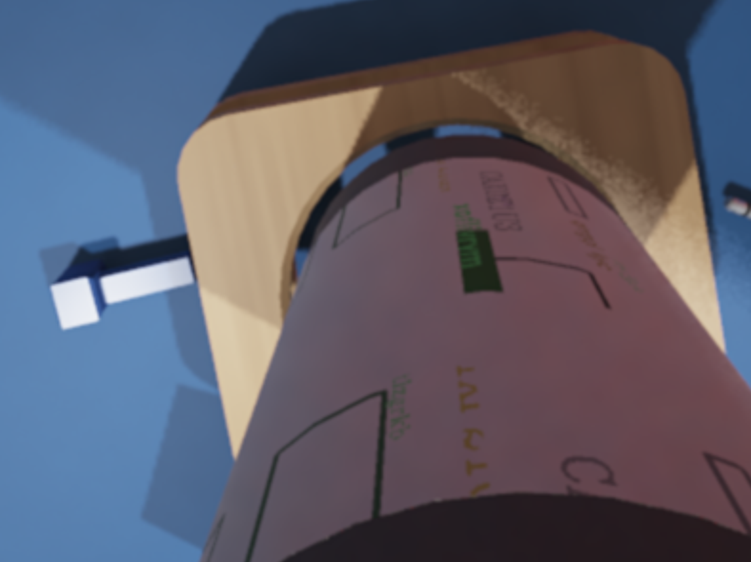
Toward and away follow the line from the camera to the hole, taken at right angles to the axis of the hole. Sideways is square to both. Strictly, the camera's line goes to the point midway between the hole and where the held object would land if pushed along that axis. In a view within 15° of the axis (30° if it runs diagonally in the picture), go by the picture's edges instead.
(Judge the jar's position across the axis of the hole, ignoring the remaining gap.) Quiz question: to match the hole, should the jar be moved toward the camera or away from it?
Away from it
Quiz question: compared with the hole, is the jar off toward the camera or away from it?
Toward it
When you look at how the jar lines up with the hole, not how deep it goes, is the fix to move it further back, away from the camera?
Yes
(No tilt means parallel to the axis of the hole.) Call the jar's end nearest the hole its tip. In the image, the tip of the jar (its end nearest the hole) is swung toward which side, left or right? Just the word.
right
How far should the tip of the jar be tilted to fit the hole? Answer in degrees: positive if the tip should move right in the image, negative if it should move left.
-7°
